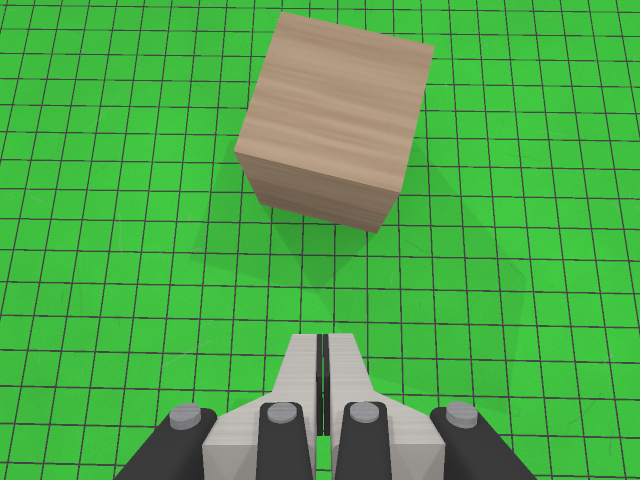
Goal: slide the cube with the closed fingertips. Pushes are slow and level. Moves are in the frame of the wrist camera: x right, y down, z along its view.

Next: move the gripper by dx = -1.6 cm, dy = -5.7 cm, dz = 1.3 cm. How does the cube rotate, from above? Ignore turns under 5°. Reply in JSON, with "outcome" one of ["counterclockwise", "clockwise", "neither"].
{"outcome": "clockwise"}

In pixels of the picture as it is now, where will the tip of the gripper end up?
(266, 142)

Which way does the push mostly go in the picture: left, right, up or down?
up

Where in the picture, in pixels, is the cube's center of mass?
(334, 136)

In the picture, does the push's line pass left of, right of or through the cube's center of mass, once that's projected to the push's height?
Left of it
